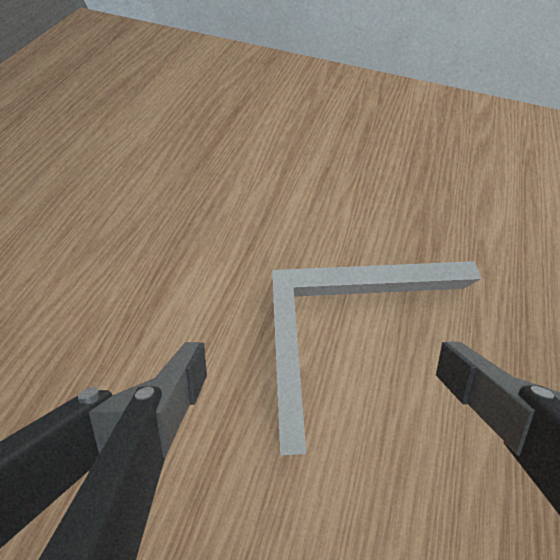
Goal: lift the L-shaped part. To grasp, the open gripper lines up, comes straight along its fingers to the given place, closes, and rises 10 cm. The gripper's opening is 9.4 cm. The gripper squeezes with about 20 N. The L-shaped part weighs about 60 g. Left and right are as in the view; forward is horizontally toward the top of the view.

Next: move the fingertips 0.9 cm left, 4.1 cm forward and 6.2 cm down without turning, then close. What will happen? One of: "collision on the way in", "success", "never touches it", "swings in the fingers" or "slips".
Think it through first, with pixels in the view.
Open fingertips: (223, 308) and (359, 308)
Their height above the table: 1.5 cm
Way in: clear.
The fingers overlap it by 1.1 cm from their tips.
Width at the pads: 1.4 cm
Once gripped, the pads press on it head-on.
Weight: about 60 g
Center of mass: (340, 310)
The pads can hold that.
Answer: success

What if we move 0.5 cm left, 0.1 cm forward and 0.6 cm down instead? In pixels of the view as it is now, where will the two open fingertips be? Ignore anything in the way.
(197, 357) and (416, 357)

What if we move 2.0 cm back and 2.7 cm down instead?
(215, 411) and (416, 410)

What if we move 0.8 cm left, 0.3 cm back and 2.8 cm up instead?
(153, 359) and (464, 358)

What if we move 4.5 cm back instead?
(190, 497) and (470, 496)

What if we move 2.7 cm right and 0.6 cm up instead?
(273, 357) and (517, 356)

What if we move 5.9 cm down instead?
(230, 371) and (383, 370)

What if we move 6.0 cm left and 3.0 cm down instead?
(104, 366) and (288, 365)

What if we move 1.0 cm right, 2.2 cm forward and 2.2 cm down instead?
(240, 320) and (421, 320)
